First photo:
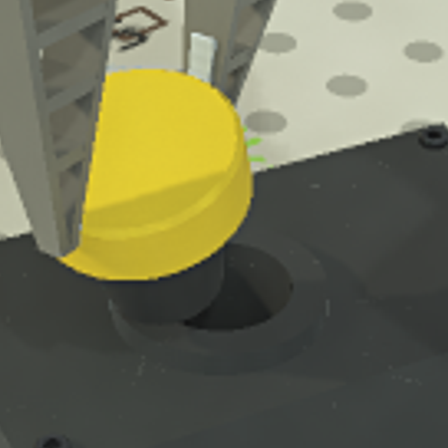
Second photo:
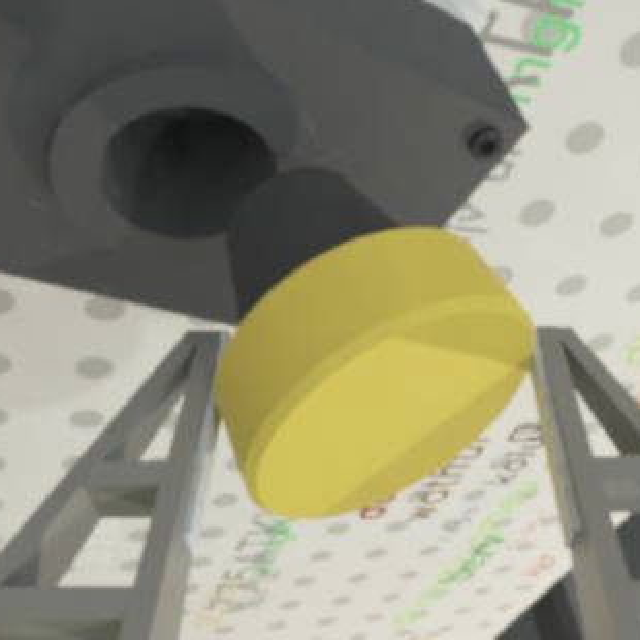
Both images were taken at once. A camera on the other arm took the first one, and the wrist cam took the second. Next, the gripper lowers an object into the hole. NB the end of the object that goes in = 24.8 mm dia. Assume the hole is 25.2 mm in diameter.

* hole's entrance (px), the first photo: [219, 285]
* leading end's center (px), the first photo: [165, 278]
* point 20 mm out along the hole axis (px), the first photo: [220, 189]
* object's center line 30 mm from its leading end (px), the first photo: [133, 157]
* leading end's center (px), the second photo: [293, 222]
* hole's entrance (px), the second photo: [190, 177]
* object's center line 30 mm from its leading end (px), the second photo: [393, 401]
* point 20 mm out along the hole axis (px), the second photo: [184, 284]
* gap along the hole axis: 10 mm
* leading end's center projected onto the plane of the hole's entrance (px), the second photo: [288, 177]
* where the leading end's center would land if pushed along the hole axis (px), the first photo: [166, 324]
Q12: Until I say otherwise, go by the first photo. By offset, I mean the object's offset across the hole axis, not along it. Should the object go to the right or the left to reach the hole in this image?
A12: The right
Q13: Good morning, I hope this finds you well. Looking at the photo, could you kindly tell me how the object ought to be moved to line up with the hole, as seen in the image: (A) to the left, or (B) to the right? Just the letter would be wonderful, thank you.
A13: B
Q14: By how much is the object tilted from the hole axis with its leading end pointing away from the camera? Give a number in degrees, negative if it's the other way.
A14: 14
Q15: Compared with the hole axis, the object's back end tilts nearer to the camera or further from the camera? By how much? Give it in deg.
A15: nearer, 14 deg
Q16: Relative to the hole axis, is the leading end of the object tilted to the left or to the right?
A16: right
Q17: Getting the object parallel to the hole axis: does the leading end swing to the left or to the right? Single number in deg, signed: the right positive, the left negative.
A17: -9
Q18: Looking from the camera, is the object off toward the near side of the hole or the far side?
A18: Near side
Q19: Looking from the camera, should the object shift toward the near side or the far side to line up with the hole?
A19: Far side
